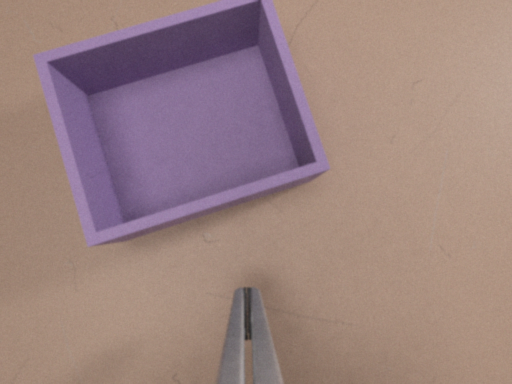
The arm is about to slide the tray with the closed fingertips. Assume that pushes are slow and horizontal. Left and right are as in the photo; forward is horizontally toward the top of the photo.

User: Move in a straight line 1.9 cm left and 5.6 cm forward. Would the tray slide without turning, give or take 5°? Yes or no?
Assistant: Yes

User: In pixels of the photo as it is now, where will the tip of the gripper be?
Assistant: [200, 148]

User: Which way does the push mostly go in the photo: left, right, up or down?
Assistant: up

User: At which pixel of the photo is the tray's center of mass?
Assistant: [191, 128]
